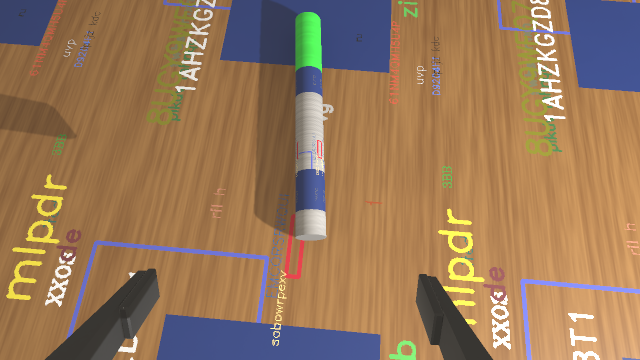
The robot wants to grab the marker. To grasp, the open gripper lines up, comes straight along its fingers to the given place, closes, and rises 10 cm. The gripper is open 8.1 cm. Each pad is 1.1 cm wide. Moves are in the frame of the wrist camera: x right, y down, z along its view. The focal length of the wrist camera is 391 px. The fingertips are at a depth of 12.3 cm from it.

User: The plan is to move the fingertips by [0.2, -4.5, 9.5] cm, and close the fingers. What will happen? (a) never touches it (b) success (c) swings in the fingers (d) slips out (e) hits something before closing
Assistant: b

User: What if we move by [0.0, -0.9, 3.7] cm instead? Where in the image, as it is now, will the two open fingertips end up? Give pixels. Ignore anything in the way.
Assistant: [195, 237] and [394, 240]
